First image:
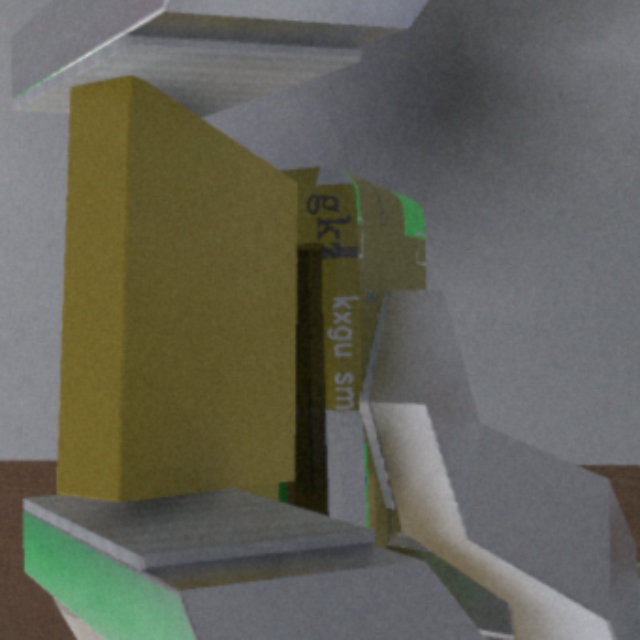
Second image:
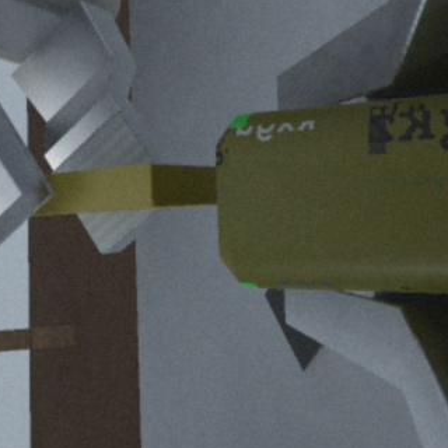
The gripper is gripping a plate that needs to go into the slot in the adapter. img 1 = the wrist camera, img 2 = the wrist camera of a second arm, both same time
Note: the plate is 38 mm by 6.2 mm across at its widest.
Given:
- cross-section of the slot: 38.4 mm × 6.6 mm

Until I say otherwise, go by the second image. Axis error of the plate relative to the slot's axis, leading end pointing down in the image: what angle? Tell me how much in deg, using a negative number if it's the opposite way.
-2

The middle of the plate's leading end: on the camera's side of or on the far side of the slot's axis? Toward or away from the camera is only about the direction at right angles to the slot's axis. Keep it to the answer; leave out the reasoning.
far side

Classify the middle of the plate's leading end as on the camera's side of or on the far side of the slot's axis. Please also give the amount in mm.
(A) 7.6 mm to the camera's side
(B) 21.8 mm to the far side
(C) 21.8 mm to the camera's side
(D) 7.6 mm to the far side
D

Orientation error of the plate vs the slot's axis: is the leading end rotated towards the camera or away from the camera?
towards

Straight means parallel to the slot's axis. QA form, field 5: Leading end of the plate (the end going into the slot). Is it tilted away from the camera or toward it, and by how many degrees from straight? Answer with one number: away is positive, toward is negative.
-7°

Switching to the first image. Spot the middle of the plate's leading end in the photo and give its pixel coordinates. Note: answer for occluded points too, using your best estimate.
(270, 329)

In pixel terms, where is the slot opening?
(299, 378)

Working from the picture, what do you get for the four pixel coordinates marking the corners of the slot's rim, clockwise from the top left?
(271, 245), (320, 242), (328, 517), (278, 511)

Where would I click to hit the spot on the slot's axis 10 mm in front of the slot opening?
(277, 384)

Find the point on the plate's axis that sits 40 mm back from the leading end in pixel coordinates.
(130, 292)

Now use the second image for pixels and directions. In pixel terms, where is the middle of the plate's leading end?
(219, 185)

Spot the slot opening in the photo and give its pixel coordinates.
(288, 184)

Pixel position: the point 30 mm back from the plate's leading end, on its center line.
(82, 196)

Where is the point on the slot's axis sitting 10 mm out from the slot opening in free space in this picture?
(224, 187)

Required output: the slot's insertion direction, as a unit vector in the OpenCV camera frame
[0.90, -0.04, -0.44]

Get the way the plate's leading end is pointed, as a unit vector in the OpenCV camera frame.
[0.83, -0.06, -0.55]

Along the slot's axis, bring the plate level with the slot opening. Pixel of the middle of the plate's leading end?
(302, 181)

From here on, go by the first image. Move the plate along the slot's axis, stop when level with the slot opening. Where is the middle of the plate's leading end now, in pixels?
(301, 325)
